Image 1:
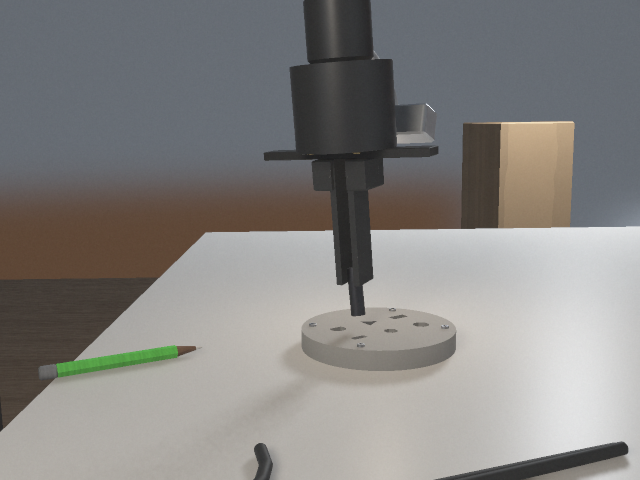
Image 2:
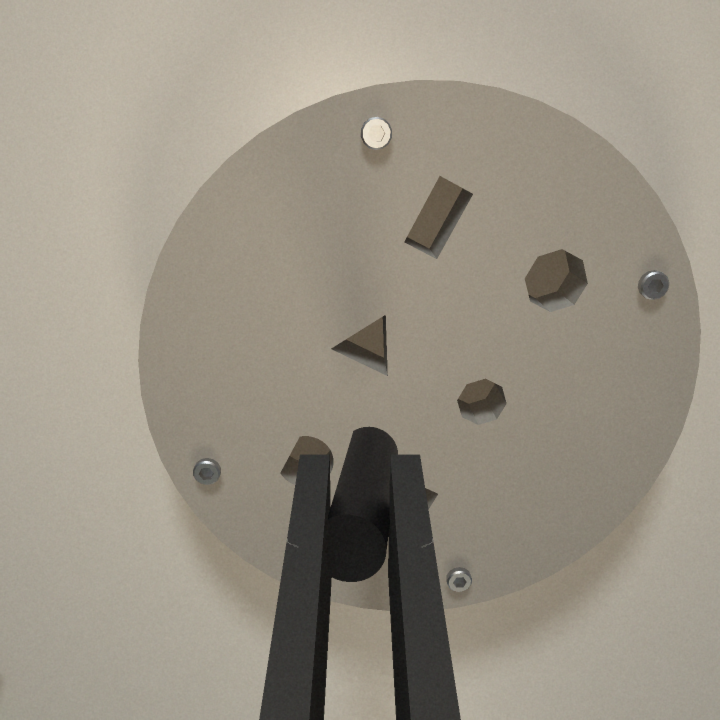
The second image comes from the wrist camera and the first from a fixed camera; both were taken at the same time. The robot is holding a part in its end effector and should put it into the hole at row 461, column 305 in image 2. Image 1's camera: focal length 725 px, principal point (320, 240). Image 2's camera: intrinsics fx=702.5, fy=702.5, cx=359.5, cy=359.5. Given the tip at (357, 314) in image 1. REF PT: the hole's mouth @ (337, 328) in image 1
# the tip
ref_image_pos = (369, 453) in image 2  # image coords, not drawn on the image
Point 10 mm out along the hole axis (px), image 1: (337, 315)
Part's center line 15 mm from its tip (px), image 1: (355, 293)
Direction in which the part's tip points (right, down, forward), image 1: [0.10, 0.99, 0.04]
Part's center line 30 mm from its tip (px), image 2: (351, 535)
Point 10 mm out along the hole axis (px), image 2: (303, 486)
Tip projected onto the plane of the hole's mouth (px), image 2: (367, 430)
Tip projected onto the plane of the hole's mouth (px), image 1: (358, 328)
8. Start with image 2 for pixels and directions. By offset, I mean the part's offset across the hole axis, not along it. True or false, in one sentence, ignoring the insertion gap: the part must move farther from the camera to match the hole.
True, it must move farther from the camera.
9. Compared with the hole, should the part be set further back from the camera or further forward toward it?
Further back
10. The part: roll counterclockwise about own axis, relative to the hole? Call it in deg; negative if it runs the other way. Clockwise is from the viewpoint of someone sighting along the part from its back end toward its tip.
27
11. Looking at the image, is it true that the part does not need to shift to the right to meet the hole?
Yes
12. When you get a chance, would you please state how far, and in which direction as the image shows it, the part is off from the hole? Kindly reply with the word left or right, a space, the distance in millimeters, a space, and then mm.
right 12.4 mm
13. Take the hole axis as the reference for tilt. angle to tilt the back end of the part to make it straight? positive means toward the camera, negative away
-3°
